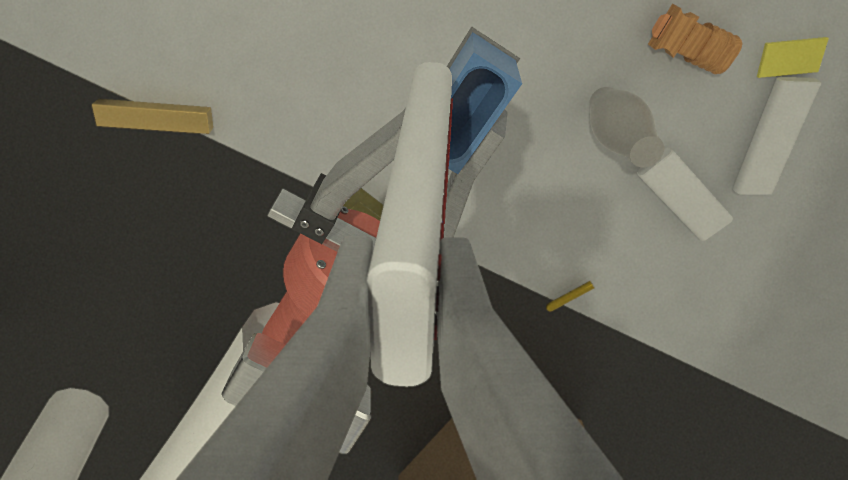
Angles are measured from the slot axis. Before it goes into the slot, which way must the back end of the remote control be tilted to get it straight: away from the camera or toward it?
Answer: The back end must be tilted 5° toward the camera.
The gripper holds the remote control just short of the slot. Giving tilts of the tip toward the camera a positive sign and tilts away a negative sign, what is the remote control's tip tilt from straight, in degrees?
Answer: +5°
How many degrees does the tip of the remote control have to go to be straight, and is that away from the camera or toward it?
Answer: 5°, away from the camera
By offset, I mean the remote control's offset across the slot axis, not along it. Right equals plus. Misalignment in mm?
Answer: -13.2 mm
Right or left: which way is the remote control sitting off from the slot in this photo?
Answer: left
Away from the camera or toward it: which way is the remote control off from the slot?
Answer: toward
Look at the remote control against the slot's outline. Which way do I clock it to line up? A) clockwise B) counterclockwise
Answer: A
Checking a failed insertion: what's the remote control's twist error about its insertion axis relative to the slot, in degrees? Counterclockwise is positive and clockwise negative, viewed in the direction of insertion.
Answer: 29°
